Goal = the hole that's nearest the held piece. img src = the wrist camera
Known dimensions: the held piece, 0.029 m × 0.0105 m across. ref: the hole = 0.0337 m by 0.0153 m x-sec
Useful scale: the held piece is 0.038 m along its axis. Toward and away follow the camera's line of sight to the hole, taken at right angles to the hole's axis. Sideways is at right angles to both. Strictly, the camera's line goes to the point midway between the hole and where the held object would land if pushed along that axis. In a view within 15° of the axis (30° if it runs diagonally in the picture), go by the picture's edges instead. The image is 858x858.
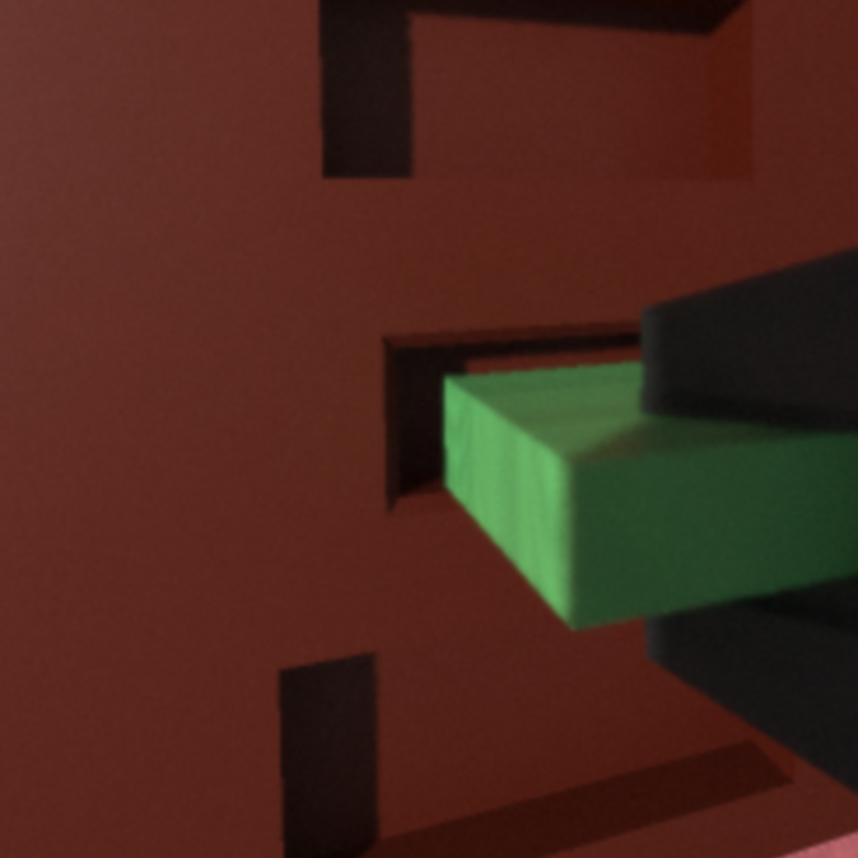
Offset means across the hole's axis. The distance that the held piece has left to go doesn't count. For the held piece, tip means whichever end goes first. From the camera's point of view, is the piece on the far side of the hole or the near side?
The far side
